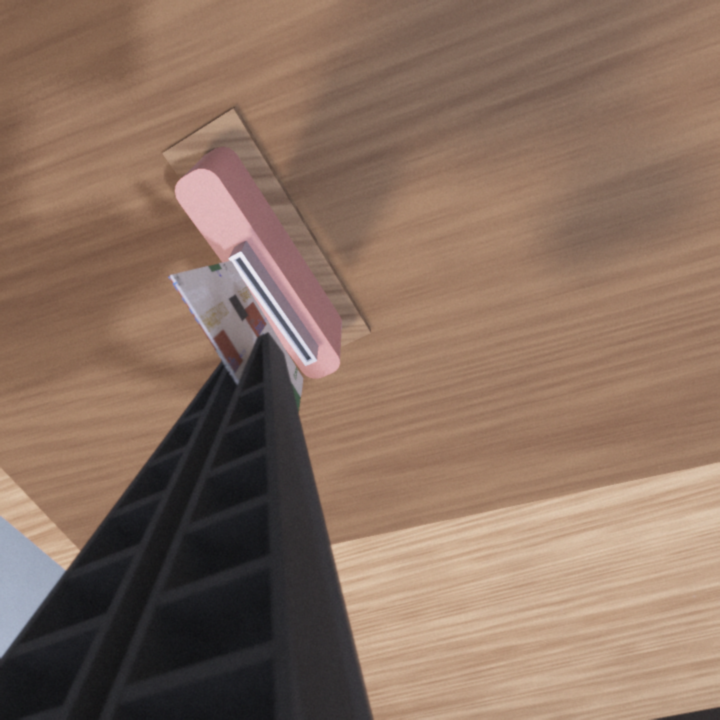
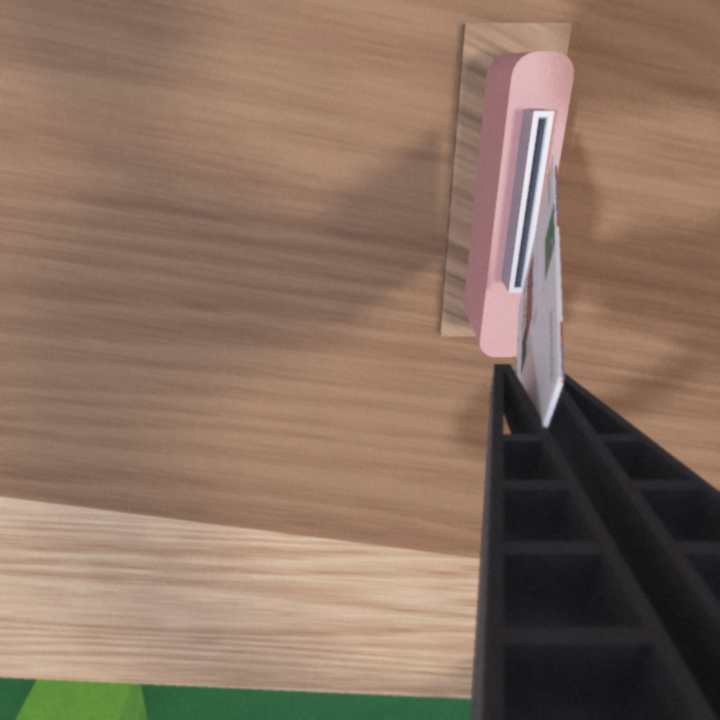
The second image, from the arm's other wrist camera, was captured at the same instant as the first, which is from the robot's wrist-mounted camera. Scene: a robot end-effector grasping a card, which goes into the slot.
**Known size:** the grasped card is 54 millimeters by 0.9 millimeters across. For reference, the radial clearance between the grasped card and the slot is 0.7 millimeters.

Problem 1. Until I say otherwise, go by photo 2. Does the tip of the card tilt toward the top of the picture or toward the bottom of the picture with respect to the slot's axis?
up

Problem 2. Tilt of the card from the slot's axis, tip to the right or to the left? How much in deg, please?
13 deg right

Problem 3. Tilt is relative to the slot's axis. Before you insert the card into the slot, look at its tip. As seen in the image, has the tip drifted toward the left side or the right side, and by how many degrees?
The right side, 13 degrees

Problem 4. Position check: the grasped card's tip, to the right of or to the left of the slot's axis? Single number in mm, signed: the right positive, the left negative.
-2.2

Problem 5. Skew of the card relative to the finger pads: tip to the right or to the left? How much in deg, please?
13 deg right

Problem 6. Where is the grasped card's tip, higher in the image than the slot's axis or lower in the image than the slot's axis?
lower

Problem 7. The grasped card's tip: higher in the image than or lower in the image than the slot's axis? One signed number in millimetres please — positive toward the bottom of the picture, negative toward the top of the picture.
4.9
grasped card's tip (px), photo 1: [267, 321]
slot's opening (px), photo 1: [275, 312]
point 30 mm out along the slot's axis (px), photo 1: [265, 350]
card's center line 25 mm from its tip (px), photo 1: [260, 332]
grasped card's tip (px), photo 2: [535, 238]
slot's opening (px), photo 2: [529, 209]
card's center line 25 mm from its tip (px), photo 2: [534, 287]
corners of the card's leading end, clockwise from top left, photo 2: [551, 158], [555, 158], [522, 303], [519, 302]
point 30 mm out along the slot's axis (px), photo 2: [558, 234]
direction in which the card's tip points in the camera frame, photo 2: [0.23, -0.69, 0.68]
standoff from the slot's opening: 17.4 mm
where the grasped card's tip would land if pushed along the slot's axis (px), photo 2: [520, 223]
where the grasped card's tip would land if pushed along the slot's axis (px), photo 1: [273, 301]
